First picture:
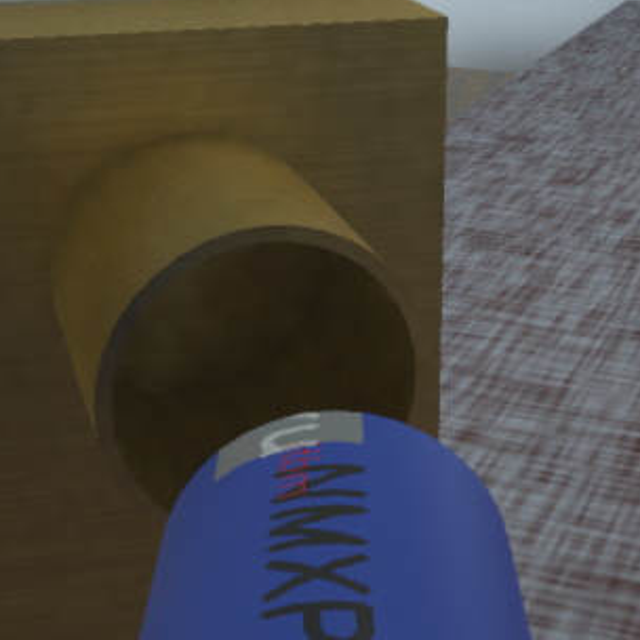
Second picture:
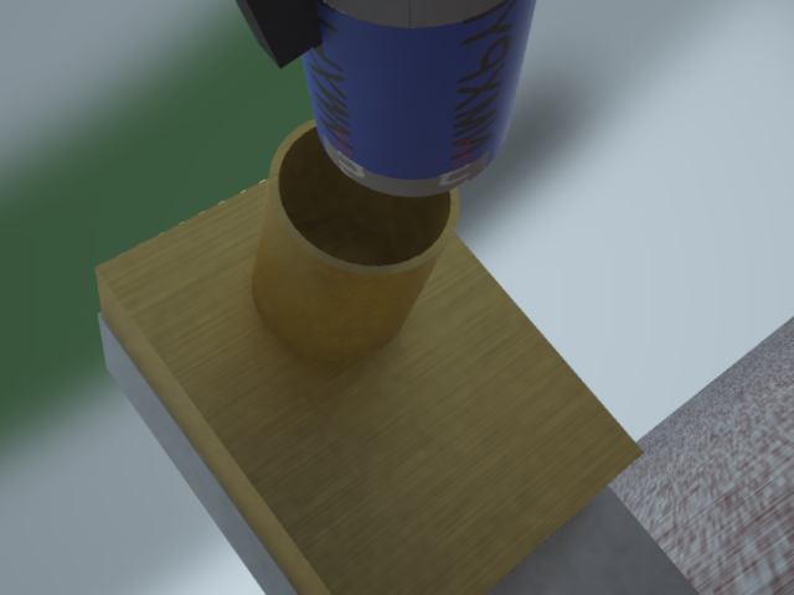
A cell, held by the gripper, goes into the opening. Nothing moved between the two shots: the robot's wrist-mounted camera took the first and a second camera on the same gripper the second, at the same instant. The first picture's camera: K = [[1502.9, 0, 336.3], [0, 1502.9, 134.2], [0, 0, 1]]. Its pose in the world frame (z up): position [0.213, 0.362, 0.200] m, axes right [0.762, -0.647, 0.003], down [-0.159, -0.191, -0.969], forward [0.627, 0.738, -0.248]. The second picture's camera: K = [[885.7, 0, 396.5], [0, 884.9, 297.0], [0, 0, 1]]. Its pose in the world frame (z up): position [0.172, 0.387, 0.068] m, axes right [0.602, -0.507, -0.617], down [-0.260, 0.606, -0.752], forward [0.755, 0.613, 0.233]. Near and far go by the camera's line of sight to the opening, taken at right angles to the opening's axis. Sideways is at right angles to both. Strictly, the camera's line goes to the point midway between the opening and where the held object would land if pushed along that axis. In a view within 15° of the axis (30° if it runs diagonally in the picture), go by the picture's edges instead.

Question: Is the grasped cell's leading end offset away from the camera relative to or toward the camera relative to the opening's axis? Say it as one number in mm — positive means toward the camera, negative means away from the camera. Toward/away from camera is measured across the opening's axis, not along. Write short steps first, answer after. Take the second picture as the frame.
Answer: The second picture: tip at (412, 108), opening at (366, 189)
The first picture: tip at (335, 573), opening at (267, 391)
Let g be the gap along the axis, d the offset away from the second picture's camera, and s the offset to the right in the second picture
s ≈ 3.0 mm
In the second picture it looks 15.4 mm out along the axis: 0.58 g + 0.81 d - 0.01 s = 15.4
In the first picture it looks -3.4 mm across the axis (right is positive): 0.99 d + 0.12 s = -3.4
Solving: g = 31.9 mm, d = -3.8 mm
Final answer: +3.8
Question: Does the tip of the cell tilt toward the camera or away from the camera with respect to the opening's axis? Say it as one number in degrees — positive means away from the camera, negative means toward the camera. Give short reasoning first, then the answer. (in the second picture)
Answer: Tip at (412, 108)
20 mm back along its center line: (412, 38)
If it were straight, that would be at (444, 23)
The difference has a component of 21.6 px toward the camera
At about 4.87 px/mm, that's 21.6 / 4.87 = 4.4 mm
Its rear end leans asin(4.4 / 20) = 13° that way, so its tip points away from the camera
Final answer: +13
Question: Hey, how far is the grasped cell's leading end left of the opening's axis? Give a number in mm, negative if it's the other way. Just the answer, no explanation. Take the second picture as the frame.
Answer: -3.0
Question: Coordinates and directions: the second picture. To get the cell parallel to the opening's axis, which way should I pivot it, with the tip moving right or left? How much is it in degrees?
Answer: left, 10°
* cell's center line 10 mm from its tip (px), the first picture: (335, 632)
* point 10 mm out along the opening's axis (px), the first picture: (290, 428)
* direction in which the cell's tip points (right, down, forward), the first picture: [0.00, -0.23, 0.97]
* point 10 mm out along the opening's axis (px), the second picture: (376, 160)
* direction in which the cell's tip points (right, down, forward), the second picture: [0.01, 0.31, 0.95]
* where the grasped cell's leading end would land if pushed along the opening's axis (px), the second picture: (374, 209)
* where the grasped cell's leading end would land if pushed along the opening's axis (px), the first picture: (256, 430)
